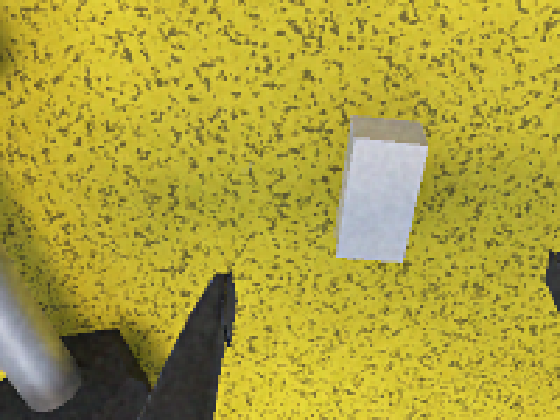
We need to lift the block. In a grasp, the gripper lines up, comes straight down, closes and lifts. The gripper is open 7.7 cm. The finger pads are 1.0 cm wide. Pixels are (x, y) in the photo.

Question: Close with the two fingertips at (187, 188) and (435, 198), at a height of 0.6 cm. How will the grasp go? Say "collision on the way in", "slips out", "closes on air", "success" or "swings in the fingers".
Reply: success
